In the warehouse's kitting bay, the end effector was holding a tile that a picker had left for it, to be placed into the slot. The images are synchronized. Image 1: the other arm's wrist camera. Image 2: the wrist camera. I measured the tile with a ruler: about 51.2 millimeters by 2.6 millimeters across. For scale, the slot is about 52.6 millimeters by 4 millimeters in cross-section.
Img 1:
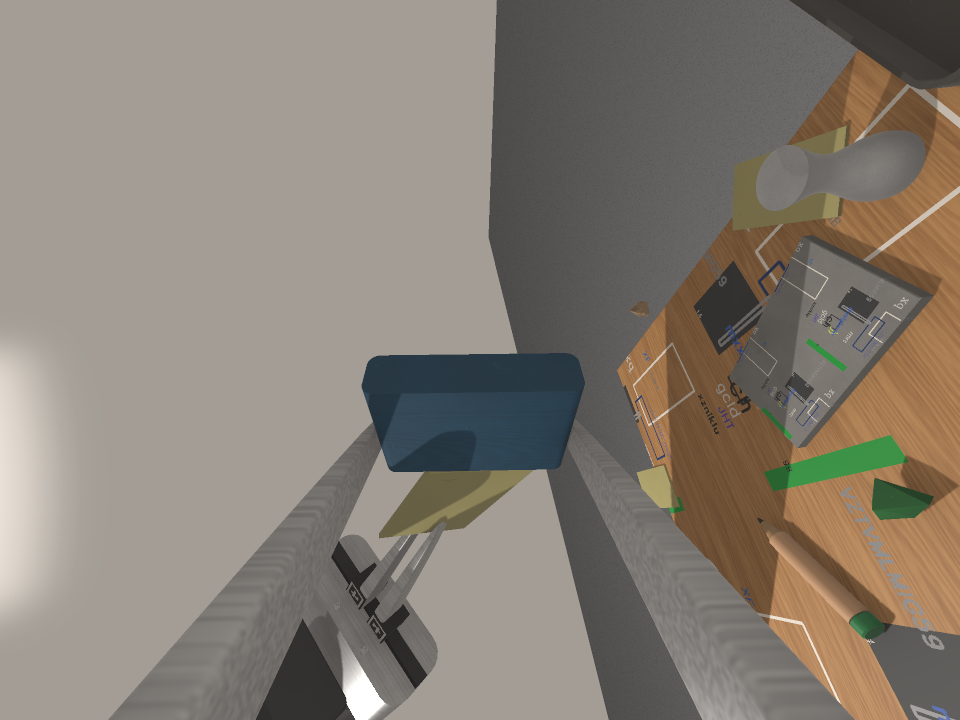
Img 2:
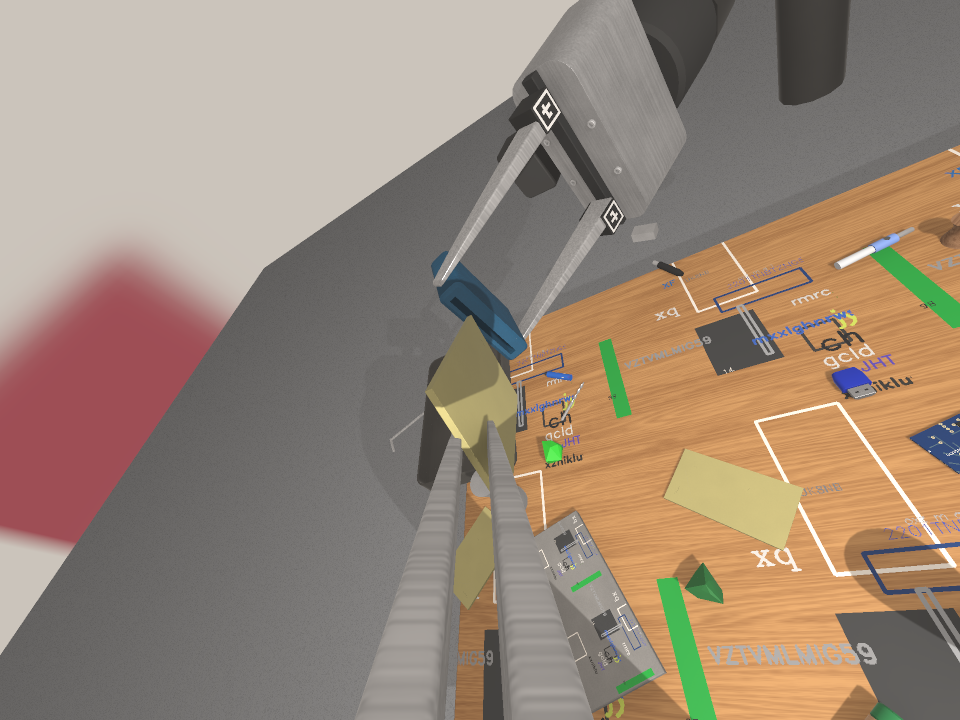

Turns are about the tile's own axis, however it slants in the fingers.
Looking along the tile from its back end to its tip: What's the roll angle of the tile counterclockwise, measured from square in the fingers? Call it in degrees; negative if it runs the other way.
30

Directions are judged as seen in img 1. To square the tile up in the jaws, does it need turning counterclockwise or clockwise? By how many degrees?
30° counterclockwise

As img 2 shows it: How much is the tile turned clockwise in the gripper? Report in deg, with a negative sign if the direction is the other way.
-30

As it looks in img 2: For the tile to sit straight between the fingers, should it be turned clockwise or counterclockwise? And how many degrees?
30° clockwise
